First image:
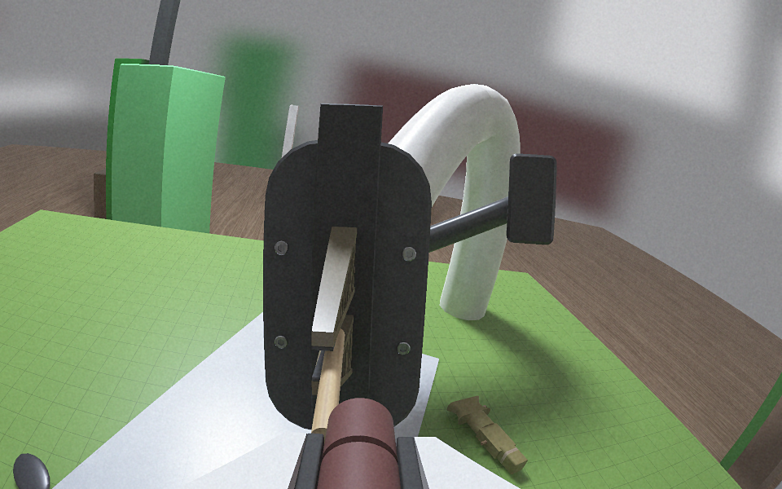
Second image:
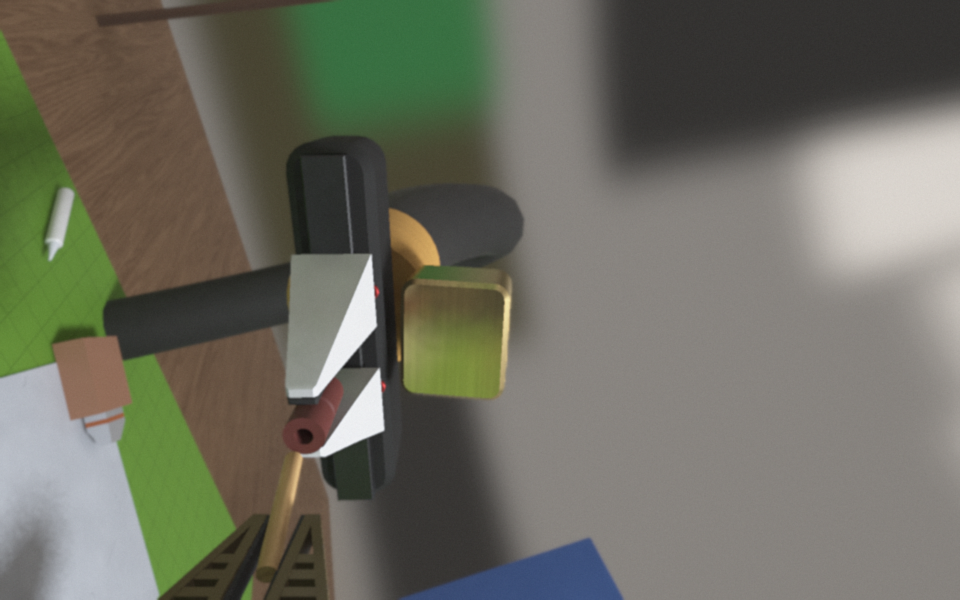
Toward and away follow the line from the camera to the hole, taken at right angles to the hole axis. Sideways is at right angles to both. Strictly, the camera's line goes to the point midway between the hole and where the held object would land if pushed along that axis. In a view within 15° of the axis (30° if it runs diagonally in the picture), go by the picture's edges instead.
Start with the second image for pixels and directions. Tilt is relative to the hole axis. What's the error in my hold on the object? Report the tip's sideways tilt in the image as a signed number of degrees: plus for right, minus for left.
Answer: -7°
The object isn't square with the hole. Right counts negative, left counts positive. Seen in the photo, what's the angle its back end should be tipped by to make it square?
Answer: 7°
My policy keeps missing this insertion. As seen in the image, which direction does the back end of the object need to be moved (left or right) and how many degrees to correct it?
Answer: Left, 7 degrees
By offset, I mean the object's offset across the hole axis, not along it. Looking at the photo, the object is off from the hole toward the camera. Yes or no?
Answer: No
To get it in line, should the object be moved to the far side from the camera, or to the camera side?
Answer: To the camera side, 6.5 mm.
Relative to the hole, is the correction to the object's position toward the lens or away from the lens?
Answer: Toward the lens
